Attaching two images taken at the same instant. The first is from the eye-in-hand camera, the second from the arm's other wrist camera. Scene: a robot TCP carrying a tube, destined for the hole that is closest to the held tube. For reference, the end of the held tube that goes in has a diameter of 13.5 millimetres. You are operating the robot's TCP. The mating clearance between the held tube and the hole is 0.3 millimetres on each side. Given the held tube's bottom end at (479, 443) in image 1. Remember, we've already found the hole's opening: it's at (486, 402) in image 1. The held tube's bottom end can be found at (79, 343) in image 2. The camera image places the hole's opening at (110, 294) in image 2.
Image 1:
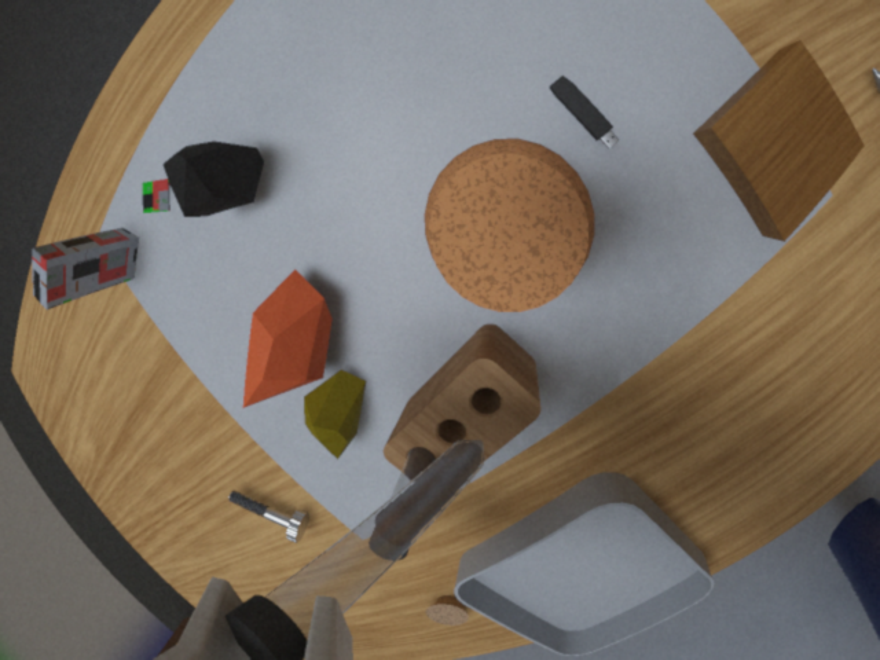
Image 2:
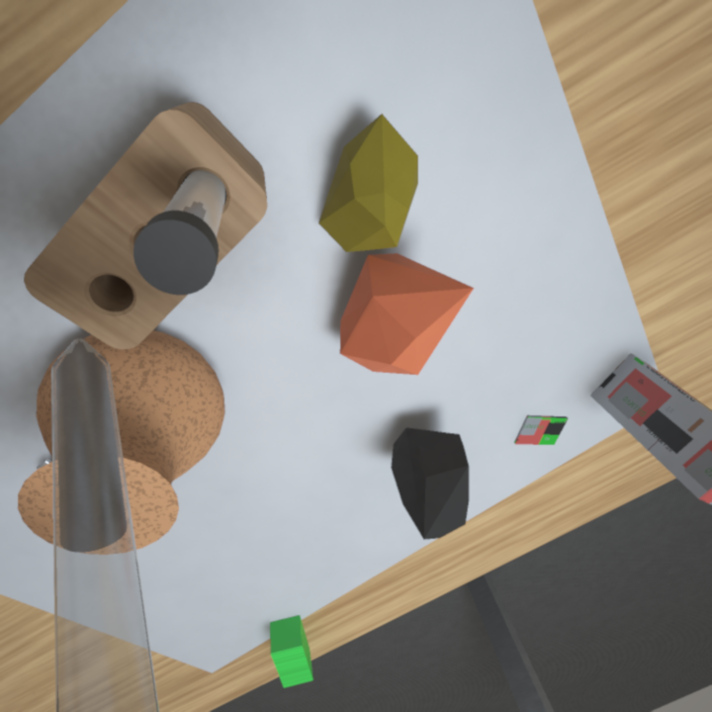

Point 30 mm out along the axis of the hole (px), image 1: (480, 438)
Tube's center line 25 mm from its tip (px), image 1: (452, 471)
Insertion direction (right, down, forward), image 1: [0.17, -0.32, 0.93]
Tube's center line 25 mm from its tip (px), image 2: (84, 404)
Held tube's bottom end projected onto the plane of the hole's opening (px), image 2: (111, 295)
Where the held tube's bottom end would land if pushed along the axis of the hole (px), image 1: (485, 402)

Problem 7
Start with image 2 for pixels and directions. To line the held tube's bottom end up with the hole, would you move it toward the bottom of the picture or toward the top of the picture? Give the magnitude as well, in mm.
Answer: 0.1 mm up

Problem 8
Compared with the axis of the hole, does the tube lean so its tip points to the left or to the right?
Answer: Left

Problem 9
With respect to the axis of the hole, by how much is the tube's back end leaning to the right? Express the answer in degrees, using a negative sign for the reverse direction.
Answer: 15.6

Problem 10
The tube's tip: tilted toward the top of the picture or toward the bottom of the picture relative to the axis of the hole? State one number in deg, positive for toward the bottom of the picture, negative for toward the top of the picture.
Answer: -11.3

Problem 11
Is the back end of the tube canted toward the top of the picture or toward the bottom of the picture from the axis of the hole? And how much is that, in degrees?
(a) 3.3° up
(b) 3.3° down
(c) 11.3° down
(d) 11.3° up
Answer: c
